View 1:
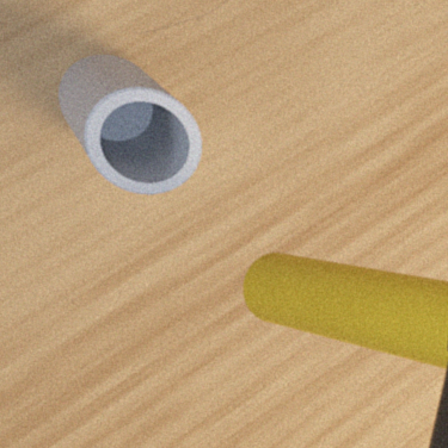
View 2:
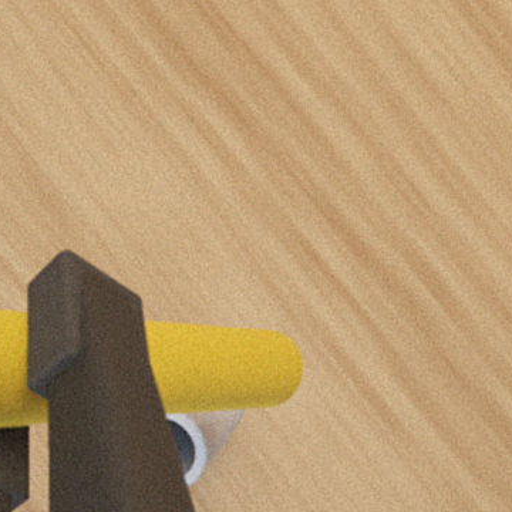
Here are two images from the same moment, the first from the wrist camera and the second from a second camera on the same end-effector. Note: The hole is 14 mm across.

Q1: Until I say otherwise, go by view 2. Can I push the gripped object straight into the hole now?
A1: No. Swing the gripped object's rear end 16° to the right and 13° toward the bottom of the picture, pivoting on its tip. Move the gripped object 21 mm to the left and 23 mm toward the bottom of the picture. Then push it straight in.
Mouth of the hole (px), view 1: (146, 143)
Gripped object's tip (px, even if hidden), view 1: (270, 286)
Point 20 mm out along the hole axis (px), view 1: (173, 175)
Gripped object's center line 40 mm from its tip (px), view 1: (413, 317)
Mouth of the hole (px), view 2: (162, 449)
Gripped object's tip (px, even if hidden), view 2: (269, 368)
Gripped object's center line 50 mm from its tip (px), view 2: (101, 368)
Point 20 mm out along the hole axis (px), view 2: (128, 487)
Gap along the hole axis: 8 mm
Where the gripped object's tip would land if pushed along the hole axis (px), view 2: (279, 356)
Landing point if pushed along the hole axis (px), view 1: (256, 270)
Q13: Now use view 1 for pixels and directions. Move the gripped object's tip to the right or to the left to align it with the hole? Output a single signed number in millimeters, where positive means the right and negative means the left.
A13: -13
